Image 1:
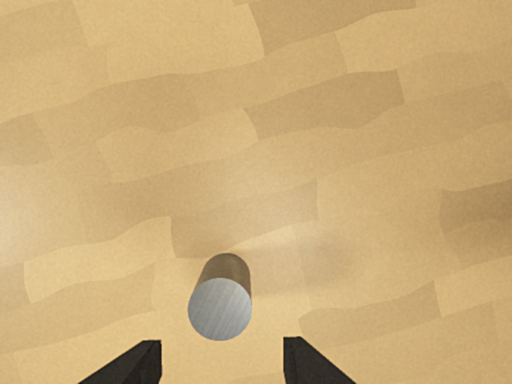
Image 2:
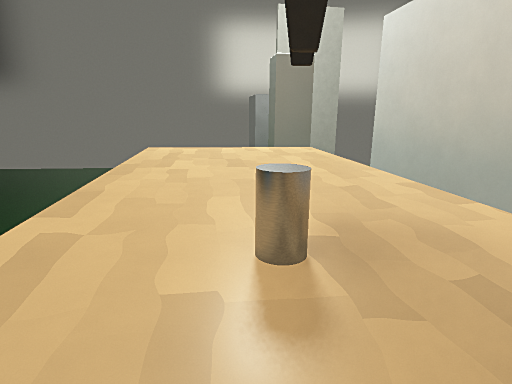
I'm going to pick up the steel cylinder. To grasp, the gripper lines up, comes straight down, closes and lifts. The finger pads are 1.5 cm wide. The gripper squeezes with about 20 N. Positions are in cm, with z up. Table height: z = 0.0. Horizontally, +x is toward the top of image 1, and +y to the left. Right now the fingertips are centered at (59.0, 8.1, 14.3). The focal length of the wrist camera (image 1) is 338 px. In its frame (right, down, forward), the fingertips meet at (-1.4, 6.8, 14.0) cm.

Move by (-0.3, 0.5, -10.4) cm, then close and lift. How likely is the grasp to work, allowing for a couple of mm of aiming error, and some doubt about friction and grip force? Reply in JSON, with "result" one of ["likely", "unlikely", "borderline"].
{"result": "likely"}

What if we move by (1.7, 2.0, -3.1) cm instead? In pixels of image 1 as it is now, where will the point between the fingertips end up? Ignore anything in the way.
(187, 290)

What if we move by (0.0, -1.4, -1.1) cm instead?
(254, 341)

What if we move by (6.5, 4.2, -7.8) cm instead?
(164, 189)

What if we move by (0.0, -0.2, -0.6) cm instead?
(229, 348)

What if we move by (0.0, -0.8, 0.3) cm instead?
(242, 359)

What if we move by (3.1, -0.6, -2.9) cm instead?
(238, 263)

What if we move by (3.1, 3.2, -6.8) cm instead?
(178, 246)
